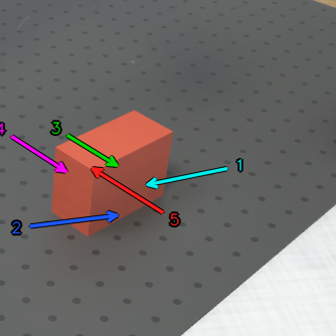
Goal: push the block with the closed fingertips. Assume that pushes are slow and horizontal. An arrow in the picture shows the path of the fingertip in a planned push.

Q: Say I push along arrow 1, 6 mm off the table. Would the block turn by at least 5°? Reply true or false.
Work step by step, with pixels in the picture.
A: The push goes from [226, 168] to [147, 184].
In the picture, it goes mostly left.
The center of mass is at [111, 172]. Projected to the push's height, it's at [109, 193].
The push's line passes through the center of mass.
Pushing left, through the center of mass, slides it with almost no turn.
Answer: false
